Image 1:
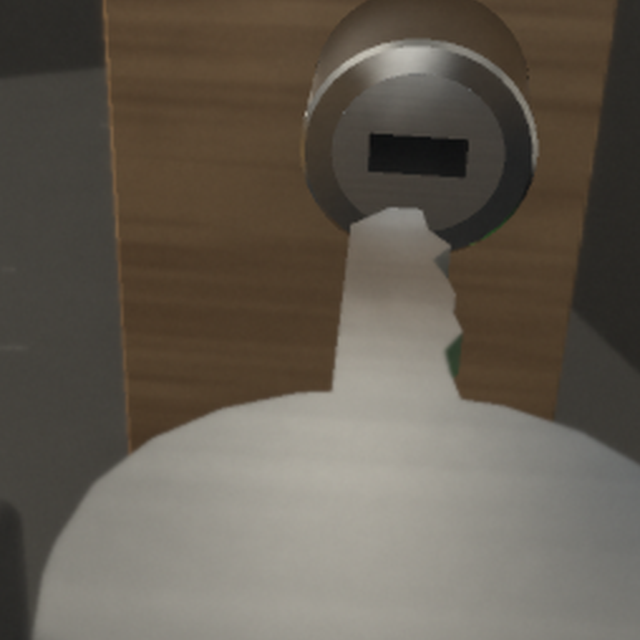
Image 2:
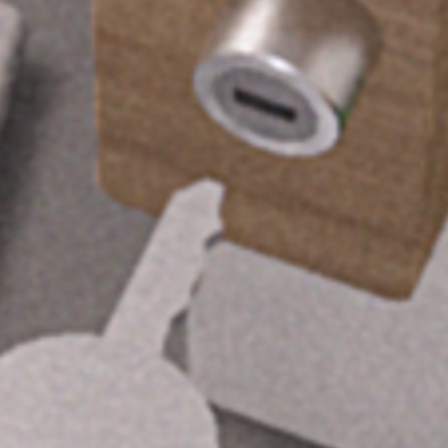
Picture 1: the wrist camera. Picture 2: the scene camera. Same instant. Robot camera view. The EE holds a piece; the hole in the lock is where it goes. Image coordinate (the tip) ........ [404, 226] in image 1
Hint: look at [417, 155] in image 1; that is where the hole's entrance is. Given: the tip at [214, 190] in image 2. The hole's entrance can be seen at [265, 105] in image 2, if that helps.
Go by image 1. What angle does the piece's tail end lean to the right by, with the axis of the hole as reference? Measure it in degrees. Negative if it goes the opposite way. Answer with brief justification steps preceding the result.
Tip at [404, 226]
30 mm back along its center line: [397, 516]
If it were straight, that would be at [383, 545]
The difference has a component of 11.8 px to the right
At about 22.71 px/mm, that's 11.8 / 22.71 = 0.5 mm
Its tail end leans asin(0.5 / 30) = 1° that way, so its tip points to the left
Final answer: 1

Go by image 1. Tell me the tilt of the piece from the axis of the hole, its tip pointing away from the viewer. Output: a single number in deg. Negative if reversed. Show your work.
If it were straight, the piece would be seen about 28° from end-on
It's seen about 25° from end-on
Its tail end leans 28 - 25 = 3° toward the viewer, so its tip points away from the viewer
Final answer: 3

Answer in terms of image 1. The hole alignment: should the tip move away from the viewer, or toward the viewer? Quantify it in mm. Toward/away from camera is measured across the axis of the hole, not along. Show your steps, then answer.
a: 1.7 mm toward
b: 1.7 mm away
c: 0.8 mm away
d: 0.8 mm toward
Image 1: tip at [404, 226], hole at [417, 155]
Image 2: tip at [214, 190], hole at [265, 105]
Let g be the gap along the axis, d the offset away from image 1's camera, and s the offset to the right in image 1
s ≈ -0.7 mm
In image 1 it looks 4.6 mm out along the axis: 0.42 g + 0.91 d + 0.01 s = 4.6
In image 2 it looks 10.5 mm out along the axis: 0.85 g + 0.5 d - 0.13 s = 10.5
Solving: g = 12.7 mm, d = -0.8 mm
Final answer: c

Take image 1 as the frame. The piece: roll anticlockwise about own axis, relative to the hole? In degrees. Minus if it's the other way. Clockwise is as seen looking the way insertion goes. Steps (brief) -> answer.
Across its tip, its midline runs from [388, 225] to [420, 227]
Matched to the hole, that would run from [388, 225] to [420, 227]
So it's rolled about 0°
Final answer: 0
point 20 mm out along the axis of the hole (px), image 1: [410, 295]
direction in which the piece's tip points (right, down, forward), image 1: [0.05, -0.45, 0.89]
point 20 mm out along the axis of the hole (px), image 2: [193, 249]
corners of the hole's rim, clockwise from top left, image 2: [234, 86], [296, 108], [296, 124], [234, 102]
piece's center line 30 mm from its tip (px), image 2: [105, 409]
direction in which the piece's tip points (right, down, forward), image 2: [0.38, -0.74, 0.55]
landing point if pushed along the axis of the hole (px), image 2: [259, 99]
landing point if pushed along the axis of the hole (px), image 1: [409, 146]

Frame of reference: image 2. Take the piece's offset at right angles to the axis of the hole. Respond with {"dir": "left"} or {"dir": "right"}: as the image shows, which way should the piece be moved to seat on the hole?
{"dir": "right"}

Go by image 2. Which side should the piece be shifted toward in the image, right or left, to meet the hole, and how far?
Right, 0.8 mm
